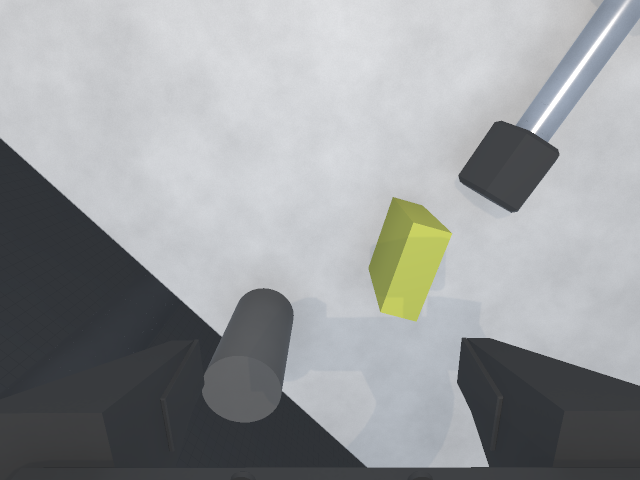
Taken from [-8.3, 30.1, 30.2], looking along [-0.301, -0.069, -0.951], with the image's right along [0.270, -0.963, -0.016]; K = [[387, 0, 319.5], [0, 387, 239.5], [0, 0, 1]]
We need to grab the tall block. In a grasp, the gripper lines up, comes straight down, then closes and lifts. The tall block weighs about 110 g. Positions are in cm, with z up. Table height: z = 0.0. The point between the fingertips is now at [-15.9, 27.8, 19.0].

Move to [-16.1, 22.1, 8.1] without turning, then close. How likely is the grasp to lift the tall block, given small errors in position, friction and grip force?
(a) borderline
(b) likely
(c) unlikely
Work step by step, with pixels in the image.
Open fingertips: [345, 278] and [486, 277]
Their height above the table: 8.1 cm
Way in: clear.
Between the pads: nothing. They close 0.4 cm short of it.
Answer: c

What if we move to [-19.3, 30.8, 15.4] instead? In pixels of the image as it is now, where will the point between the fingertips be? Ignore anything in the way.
[245, 358]
